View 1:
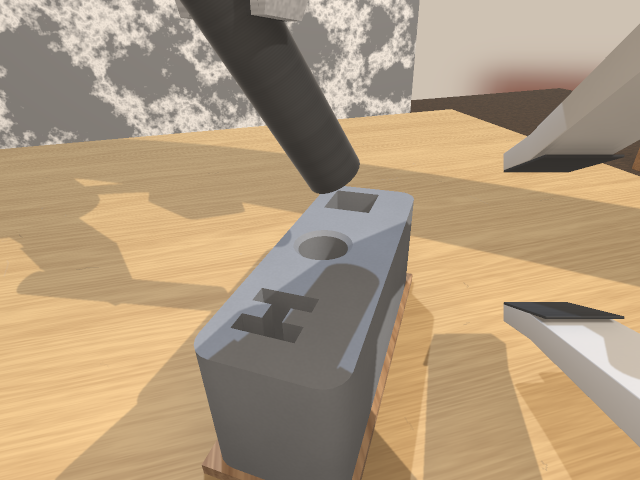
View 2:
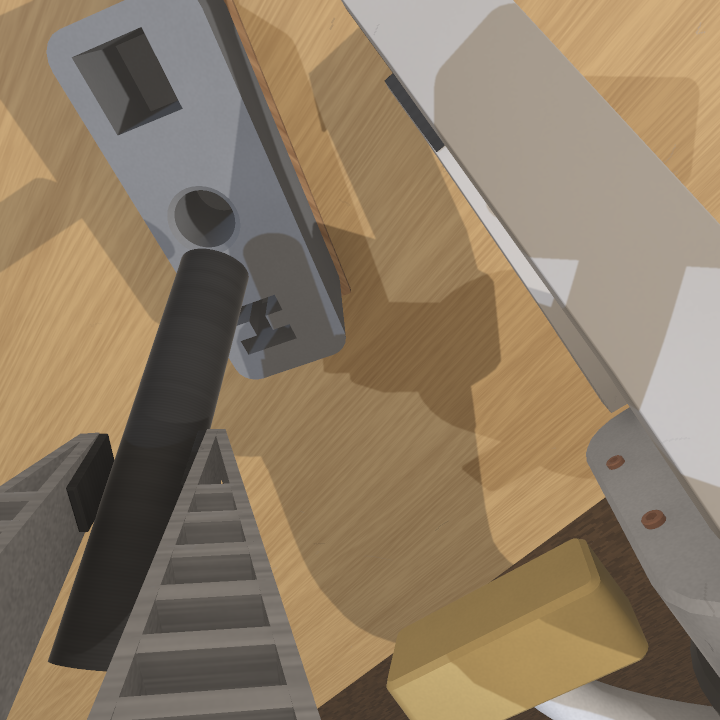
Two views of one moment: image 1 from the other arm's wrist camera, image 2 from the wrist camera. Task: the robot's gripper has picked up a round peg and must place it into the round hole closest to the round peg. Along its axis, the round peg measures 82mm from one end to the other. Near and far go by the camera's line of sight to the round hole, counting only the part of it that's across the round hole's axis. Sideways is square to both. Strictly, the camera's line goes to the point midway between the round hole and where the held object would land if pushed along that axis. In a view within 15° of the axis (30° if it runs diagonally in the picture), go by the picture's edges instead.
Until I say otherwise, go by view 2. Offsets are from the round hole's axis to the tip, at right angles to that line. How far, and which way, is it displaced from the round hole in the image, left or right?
6.9 mm right

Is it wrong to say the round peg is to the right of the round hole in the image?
No

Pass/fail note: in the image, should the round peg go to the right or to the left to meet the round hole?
To the left

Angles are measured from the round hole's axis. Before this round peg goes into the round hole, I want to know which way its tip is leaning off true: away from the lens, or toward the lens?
Toward the lens

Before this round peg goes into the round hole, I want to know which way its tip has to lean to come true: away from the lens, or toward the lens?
Away from the lens
